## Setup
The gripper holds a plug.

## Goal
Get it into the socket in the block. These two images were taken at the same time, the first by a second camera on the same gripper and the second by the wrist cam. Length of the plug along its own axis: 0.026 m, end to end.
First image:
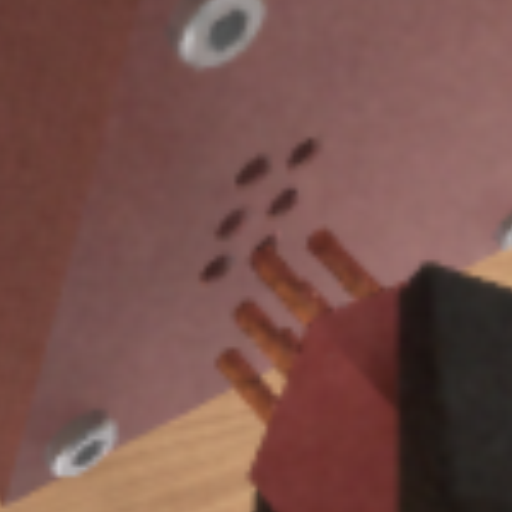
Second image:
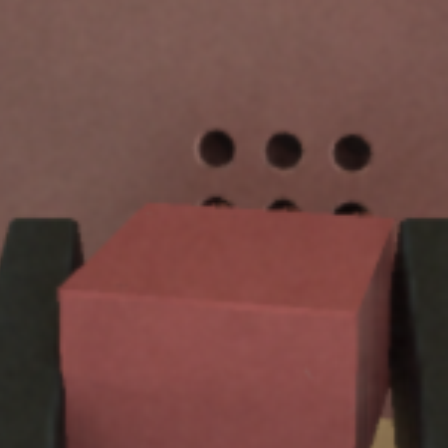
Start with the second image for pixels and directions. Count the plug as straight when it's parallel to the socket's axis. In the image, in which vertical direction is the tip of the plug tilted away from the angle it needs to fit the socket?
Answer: Up

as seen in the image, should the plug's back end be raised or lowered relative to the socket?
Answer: it should be raised.

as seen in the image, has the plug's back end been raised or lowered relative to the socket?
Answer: it's been lowered.

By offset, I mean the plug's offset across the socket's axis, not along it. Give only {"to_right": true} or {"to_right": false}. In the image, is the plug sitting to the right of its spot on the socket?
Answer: {"to_right": true}

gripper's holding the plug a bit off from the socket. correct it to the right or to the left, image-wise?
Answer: to the left

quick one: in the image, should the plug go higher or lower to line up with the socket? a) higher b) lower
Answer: a

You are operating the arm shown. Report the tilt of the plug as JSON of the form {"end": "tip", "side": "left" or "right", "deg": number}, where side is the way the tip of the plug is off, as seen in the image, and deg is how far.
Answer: {"end": "tip", "side": "right", "deg": 3}

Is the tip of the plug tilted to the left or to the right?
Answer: The tip is tilted to the right.

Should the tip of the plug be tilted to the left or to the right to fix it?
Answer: The tip should be tilted to the left.
